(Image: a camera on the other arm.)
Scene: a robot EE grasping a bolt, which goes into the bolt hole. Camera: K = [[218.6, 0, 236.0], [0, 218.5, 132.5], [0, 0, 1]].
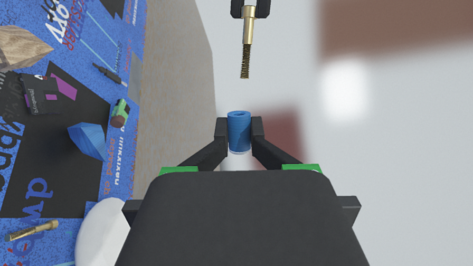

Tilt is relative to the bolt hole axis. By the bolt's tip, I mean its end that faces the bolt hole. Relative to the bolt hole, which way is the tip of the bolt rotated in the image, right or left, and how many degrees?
Left, 6 degrees
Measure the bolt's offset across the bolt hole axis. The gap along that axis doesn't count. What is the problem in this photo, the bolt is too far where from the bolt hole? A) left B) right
B
